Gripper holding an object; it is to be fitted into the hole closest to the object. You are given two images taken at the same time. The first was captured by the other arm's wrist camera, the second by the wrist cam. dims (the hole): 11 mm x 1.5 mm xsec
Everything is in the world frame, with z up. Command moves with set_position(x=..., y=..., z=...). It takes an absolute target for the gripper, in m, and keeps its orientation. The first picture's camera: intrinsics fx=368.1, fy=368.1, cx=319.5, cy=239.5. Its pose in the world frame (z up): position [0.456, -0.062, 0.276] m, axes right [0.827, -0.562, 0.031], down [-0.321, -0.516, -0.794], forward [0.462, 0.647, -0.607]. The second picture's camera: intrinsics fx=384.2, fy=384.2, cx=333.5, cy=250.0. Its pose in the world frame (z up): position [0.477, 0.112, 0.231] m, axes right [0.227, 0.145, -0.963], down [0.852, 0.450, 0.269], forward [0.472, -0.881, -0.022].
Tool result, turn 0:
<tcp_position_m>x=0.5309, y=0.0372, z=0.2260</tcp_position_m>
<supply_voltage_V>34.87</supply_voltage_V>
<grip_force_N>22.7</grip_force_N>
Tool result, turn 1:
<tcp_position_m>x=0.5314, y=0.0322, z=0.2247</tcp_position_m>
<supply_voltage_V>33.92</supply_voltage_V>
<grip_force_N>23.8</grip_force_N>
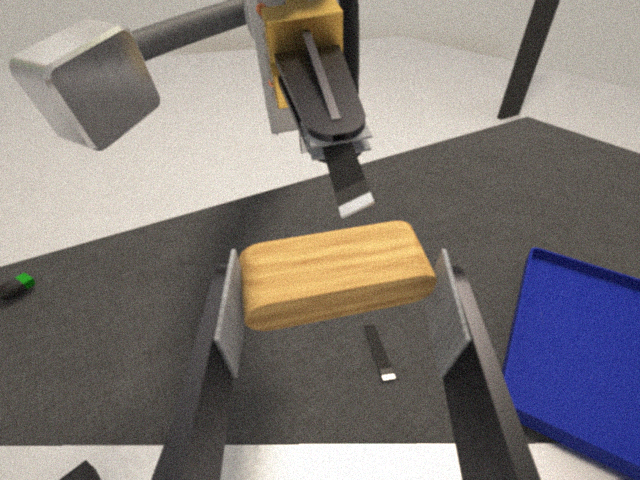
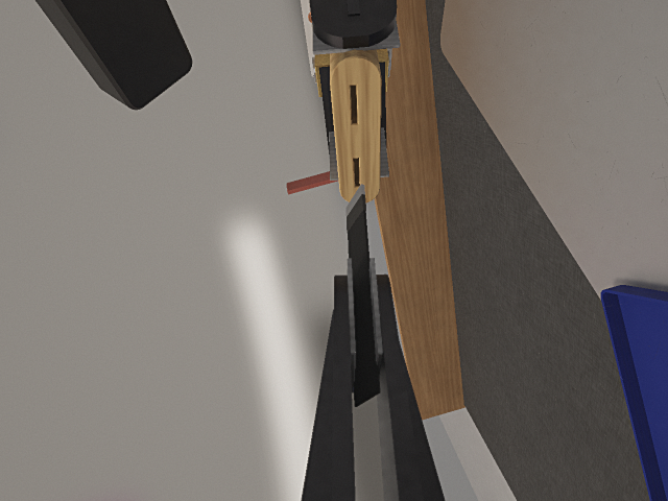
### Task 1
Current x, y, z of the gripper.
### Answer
x=0.5314, y=0.0322, z=0.2247

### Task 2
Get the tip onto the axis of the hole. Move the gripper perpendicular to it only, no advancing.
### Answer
set_position(x=0.5312, y=0.0325, z=0.2236)
